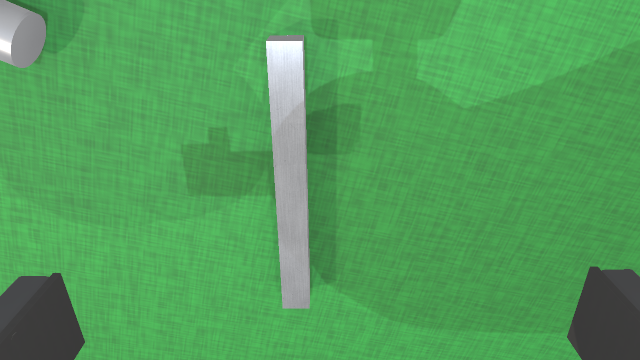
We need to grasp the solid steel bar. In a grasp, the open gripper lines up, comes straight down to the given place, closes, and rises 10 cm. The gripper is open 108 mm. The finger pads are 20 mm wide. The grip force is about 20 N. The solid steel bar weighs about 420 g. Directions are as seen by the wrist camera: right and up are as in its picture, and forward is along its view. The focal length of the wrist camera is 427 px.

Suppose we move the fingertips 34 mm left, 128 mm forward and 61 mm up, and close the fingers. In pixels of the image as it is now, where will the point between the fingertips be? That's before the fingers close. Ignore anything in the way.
(255, 114)

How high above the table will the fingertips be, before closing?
14 mm

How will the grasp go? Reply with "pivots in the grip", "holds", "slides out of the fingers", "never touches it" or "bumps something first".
holds

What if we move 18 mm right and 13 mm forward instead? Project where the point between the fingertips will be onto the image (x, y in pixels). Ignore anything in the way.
(399, 290)

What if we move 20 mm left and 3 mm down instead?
(230, 318)

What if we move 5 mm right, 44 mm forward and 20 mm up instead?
(340, 203)
